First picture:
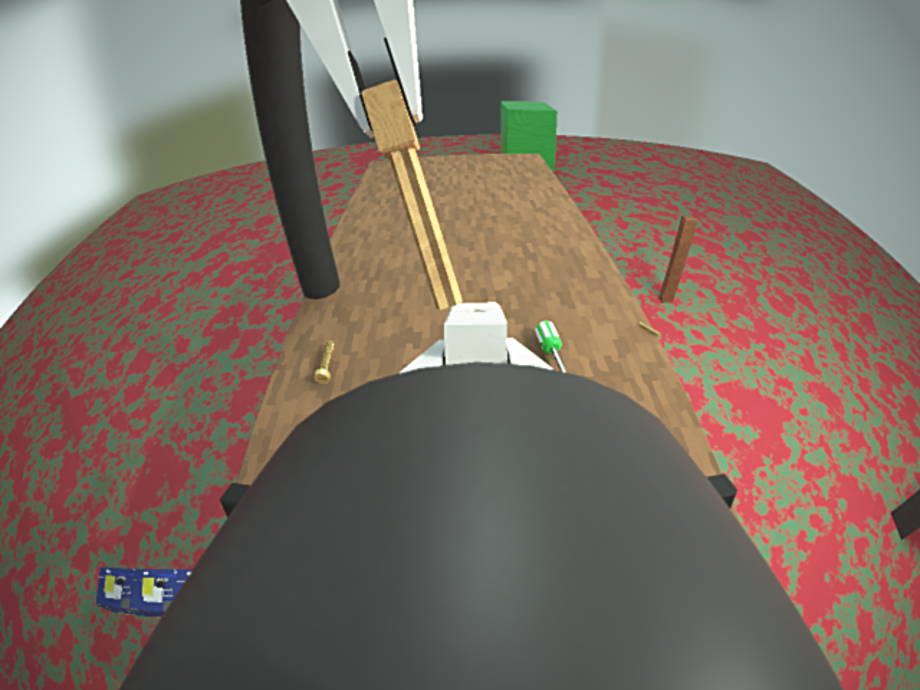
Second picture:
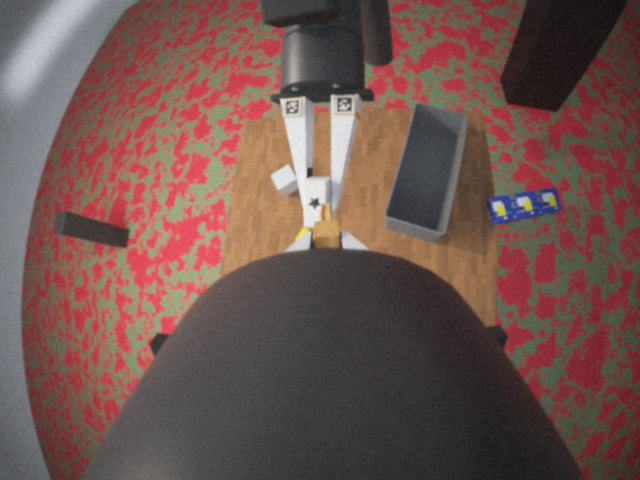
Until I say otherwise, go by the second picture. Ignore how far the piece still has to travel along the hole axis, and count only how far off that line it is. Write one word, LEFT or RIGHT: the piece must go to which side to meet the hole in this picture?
LEFT

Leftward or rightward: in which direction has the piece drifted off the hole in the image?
Rightward

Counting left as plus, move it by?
9.4 mm

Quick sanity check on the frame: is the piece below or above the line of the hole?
Below

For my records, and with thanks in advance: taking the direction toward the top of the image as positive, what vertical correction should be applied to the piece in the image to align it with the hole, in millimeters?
+3.2 mm

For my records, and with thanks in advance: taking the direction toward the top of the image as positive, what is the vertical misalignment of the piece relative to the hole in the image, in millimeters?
-3.2 mm

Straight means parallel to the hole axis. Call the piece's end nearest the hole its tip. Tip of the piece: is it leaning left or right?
Left.

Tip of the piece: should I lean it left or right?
Right.
